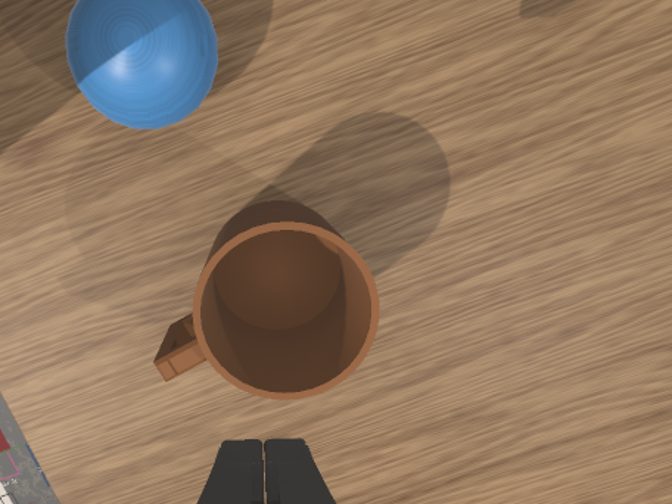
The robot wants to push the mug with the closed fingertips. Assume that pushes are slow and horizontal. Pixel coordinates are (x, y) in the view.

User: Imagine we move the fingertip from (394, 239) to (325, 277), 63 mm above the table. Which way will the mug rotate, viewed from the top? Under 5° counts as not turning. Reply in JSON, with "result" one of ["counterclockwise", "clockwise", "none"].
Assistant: {"result": "none"}
